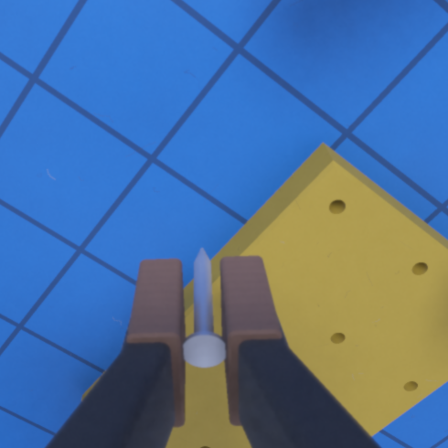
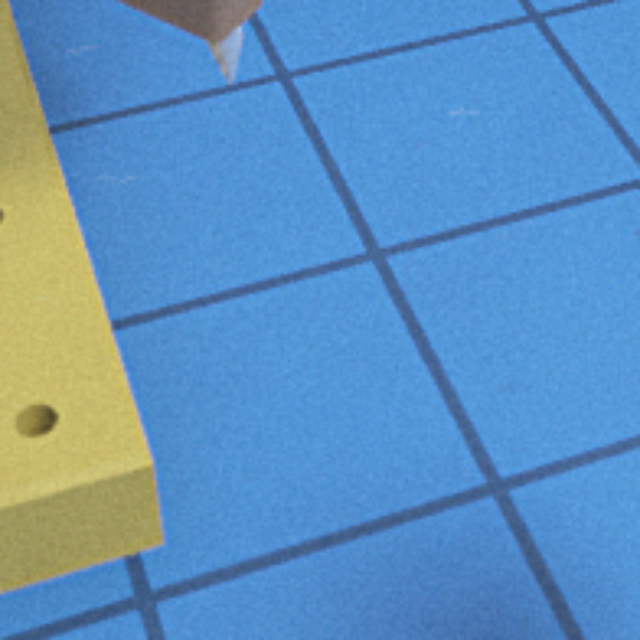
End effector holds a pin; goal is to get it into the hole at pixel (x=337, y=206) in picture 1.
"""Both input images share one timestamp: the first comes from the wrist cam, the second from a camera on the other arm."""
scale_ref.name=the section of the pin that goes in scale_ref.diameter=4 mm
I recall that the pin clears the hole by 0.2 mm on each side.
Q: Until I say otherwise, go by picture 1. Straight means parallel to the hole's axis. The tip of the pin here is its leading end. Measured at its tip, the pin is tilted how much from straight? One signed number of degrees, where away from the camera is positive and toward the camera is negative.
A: -3°
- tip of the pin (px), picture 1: (202, 248)
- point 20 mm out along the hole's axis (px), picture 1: (356, 246)
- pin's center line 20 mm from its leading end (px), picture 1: (203, 303)
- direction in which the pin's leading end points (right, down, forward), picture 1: [0.03, -0.52, 0.85]
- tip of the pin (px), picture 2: (230, 83)
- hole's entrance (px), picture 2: (36, 420)
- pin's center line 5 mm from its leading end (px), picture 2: (225, 46)
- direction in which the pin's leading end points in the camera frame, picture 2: [0.04, 0.85, 0.53]
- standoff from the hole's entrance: 18.9 mm
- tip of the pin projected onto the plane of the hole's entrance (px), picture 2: (240, 208)
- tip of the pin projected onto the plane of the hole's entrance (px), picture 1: (200, 211)
